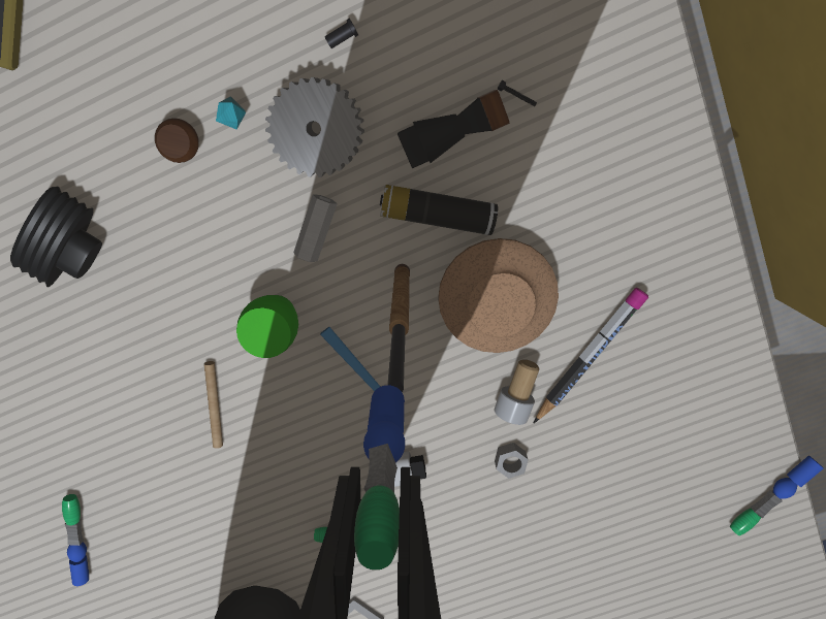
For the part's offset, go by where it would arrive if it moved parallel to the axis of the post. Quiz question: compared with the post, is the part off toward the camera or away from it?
Toward it
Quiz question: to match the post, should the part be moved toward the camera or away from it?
Away from it
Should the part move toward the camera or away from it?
away
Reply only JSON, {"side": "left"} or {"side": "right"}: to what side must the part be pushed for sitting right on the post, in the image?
{"side": "right"}
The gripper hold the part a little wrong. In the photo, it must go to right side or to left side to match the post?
Right side
